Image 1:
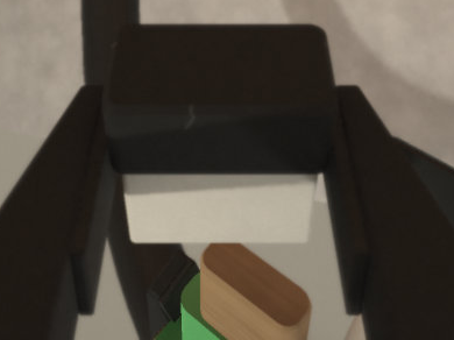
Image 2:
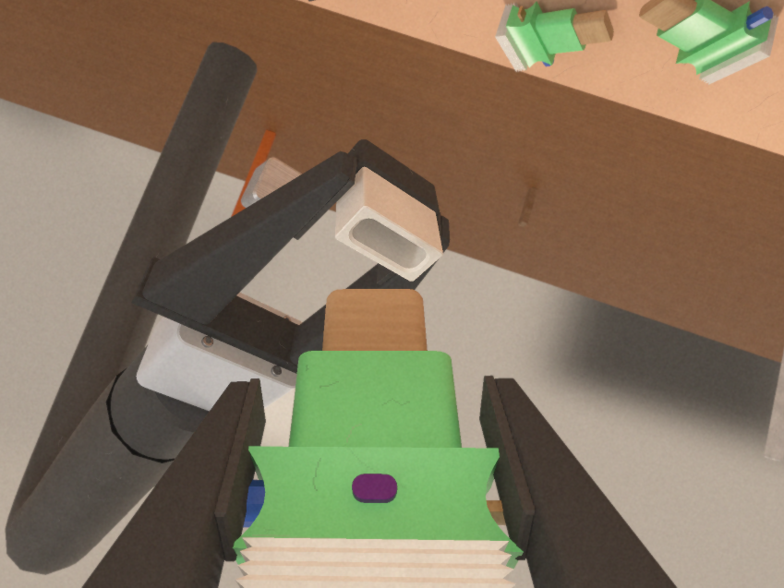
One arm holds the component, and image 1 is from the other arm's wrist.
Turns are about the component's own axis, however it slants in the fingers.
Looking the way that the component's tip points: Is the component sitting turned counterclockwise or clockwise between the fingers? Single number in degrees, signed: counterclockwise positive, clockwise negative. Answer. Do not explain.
0

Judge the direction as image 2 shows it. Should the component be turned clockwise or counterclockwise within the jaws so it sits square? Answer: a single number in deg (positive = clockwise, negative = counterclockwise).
0

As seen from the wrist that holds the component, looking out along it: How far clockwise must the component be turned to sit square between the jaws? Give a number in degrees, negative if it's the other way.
0

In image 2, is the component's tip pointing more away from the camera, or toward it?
Away
